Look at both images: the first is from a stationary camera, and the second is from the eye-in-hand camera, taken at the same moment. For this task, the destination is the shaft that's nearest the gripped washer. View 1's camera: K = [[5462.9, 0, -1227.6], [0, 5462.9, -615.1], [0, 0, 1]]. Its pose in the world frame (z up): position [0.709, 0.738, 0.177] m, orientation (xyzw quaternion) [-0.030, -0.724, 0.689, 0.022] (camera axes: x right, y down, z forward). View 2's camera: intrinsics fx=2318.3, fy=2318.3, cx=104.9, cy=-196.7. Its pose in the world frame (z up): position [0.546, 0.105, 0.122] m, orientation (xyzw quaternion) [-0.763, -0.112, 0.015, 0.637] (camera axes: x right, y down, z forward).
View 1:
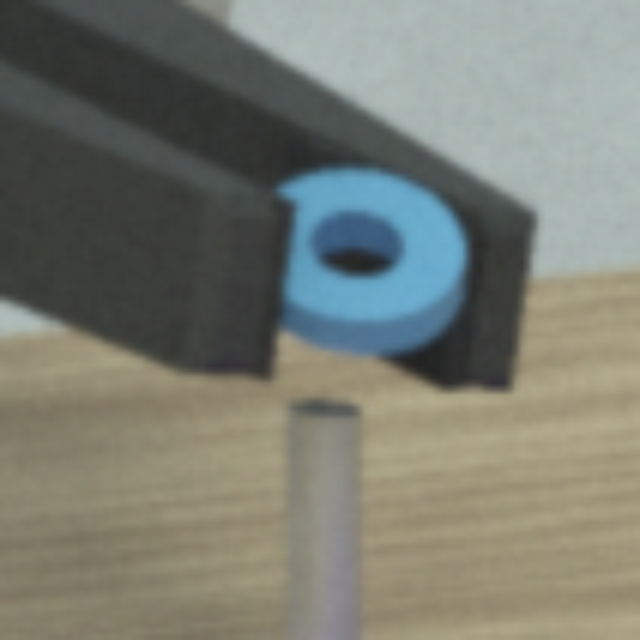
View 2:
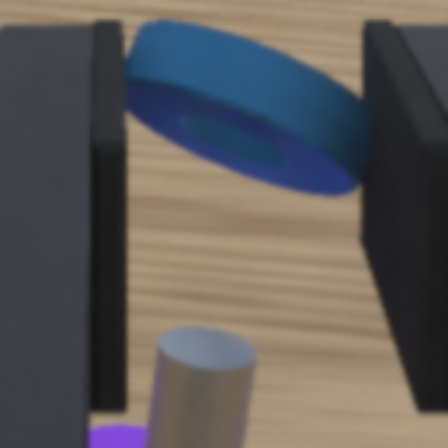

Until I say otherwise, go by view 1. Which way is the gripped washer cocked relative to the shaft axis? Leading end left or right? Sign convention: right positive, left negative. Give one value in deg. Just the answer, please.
-0.6
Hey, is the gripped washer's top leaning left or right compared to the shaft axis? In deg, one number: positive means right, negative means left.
0.6
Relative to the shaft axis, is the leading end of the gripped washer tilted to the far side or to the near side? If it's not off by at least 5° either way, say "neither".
far side
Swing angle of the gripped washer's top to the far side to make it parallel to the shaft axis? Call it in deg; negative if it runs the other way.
34.8
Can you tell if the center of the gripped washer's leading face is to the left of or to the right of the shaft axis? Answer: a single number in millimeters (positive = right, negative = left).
2.7
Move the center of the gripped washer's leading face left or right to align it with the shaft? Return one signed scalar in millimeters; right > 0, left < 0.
-2.7
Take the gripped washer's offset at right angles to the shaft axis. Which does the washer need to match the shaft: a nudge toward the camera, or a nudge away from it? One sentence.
It needs a nudge away from the camera.
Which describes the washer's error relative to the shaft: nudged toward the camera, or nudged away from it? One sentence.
It's nudged toward the camera.
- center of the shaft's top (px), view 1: [325, 408]
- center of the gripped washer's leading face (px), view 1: [356, 281]
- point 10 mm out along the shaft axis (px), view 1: [325, 300]
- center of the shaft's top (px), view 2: [207, 347]
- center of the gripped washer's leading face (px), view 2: [233, 141]
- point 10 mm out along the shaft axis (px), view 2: [226, 210]
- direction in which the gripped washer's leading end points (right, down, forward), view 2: [-0.38, 0.86, -0.34]
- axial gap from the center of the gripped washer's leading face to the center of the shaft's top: 13.0 mm
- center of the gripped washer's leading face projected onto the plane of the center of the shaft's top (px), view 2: [209, 314]
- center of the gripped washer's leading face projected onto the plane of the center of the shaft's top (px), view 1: [355, 423]
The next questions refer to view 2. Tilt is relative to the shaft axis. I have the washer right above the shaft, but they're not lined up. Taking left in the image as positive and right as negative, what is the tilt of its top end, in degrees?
-13.7°
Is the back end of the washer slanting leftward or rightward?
It slants rightward.
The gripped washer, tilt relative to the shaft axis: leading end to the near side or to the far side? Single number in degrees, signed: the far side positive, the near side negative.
-32.3
